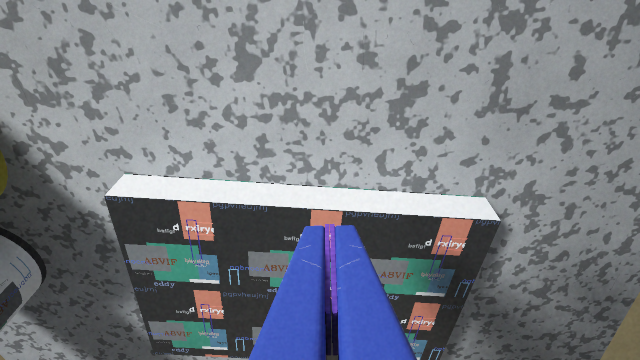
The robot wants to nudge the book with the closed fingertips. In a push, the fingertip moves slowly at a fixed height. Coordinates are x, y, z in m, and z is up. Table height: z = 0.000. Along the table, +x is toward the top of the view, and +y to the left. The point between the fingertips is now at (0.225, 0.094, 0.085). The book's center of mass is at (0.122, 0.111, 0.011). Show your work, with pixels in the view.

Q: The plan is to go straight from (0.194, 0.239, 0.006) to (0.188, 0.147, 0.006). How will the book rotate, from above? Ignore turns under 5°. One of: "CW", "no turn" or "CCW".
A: Center of mass: (301, 283)
Path: (68, 185) to (234, 196)
Looking along the push, its line passes 0.063 m left of the center of mass.
Pushing on the left turns it clockwise.
Answer: CW
